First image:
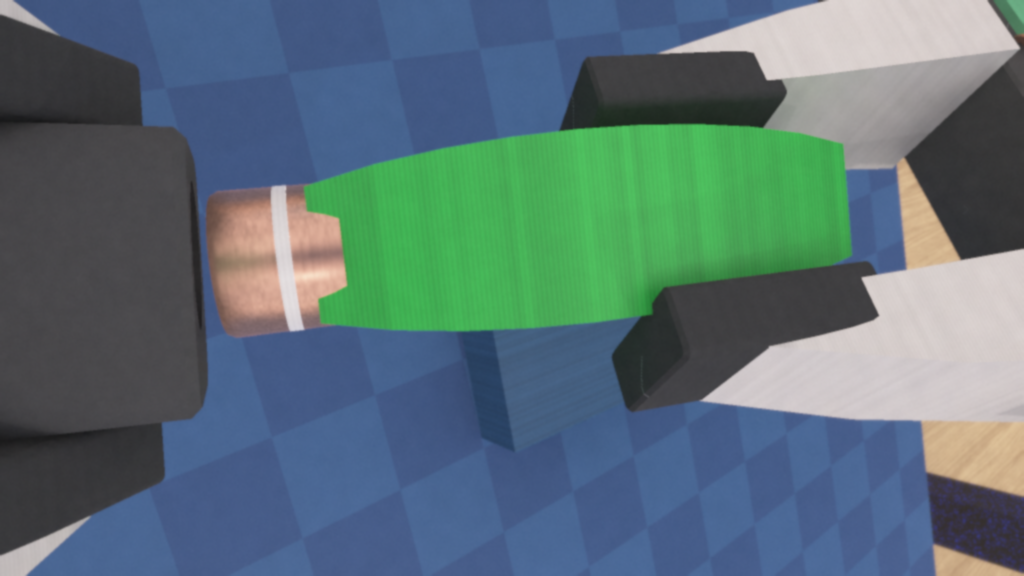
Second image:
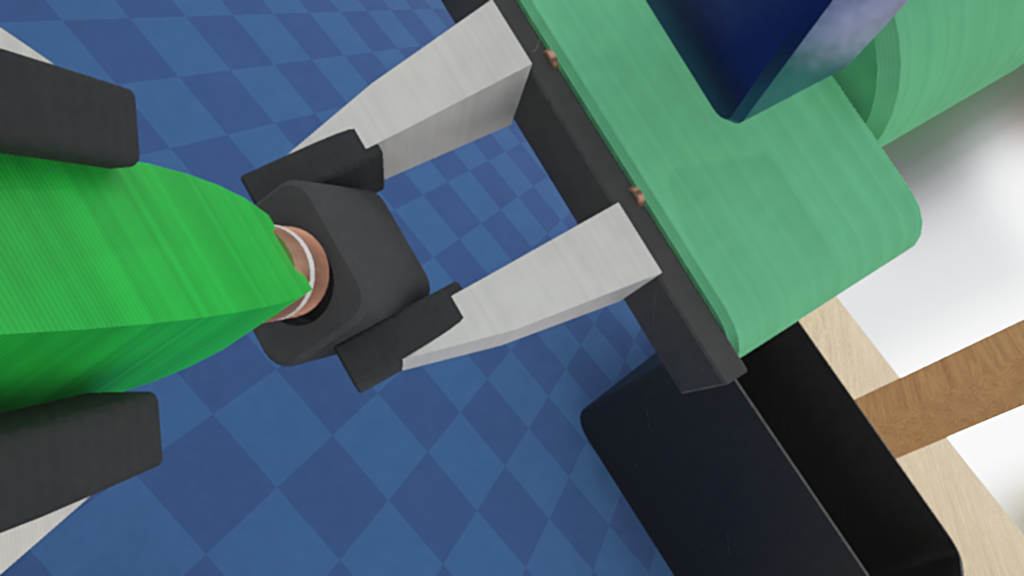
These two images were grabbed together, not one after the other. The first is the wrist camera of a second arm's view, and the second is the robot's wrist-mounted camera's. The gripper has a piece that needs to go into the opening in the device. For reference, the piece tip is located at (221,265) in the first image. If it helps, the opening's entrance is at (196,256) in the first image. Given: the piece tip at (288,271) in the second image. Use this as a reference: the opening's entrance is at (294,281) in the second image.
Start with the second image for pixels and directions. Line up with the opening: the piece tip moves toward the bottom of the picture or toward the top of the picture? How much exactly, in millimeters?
1.7 mm down

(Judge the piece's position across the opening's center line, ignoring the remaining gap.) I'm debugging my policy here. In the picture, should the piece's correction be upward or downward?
Downward

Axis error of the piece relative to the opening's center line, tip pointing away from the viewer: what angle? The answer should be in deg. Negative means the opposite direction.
8

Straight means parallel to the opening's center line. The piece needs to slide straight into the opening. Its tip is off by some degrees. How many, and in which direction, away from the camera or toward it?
8 degrees, away from the camera.
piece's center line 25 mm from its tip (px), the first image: (452,241)
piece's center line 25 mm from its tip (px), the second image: (198,276)
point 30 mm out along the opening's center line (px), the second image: (158,292)
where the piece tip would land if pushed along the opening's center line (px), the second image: (297,271)
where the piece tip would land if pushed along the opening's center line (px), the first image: (196,266)

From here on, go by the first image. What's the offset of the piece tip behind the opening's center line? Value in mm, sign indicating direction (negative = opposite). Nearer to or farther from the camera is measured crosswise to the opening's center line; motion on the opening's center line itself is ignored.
-1.4

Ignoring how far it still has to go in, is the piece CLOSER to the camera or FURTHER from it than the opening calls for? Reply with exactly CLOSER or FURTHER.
CLOSER
